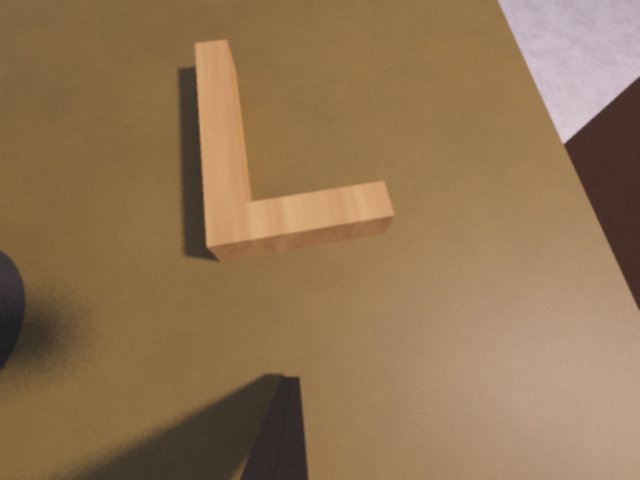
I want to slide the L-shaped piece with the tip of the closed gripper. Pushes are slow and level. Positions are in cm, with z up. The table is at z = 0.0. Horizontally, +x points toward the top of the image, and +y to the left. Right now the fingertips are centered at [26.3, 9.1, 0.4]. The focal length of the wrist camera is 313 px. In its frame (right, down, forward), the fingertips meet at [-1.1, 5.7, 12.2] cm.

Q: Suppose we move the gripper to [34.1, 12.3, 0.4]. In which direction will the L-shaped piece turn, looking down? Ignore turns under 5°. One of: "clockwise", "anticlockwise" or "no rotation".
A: clockwise

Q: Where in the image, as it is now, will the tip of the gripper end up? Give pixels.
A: [229, 206]

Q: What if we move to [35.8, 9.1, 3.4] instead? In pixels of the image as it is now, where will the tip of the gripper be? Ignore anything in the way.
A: [293, 136]

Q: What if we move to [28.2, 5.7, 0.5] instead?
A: [373, 334]

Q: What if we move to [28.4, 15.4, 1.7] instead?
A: [119, 326]
